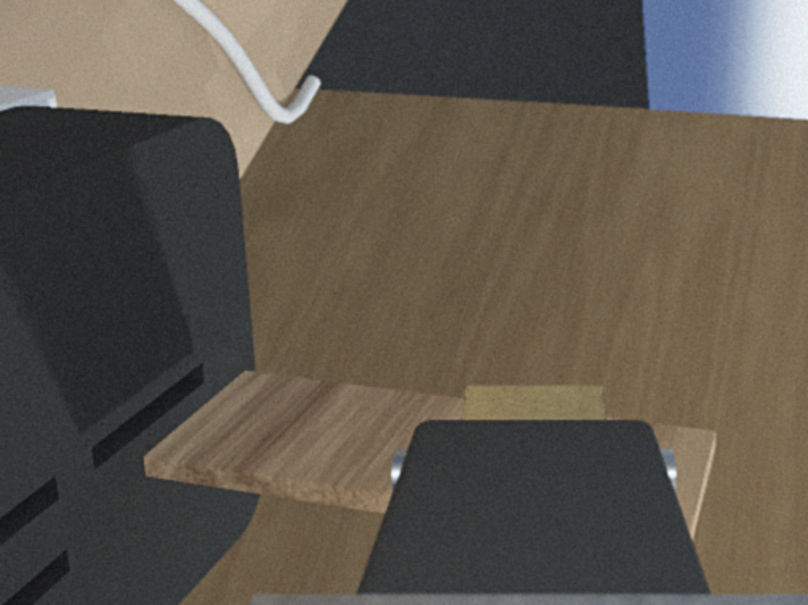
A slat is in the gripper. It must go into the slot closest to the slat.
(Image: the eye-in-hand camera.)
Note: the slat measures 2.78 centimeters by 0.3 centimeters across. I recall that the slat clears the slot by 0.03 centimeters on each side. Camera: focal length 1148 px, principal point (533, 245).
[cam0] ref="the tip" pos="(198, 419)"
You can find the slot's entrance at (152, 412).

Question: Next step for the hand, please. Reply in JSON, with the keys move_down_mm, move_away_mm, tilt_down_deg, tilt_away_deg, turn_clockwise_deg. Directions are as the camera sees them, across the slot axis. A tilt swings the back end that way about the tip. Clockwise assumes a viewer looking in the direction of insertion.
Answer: {"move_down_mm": -0.1, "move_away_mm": -0.2, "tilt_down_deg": 0, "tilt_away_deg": 0, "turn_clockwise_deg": 0}
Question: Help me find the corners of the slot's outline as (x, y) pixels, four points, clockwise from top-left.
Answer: (91, 447), (202, 362), (204, 382), (94, 470)
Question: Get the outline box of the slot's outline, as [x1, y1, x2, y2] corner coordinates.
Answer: [91, 362, 204, 470]
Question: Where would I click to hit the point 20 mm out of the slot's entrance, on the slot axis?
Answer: (276, 429)
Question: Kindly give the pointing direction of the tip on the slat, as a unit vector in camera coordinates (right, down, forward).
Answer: [-0.97, -0.09, 0.24]
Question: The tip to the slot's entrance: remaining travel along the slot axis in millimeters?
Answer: 7.4 mm
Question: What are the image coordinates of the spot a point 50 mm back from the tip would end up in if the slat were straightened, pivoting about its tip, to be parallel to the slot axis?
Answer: (529, 466)
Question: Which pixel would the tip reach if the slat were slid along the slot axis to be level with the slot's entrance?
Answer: (153, 412)
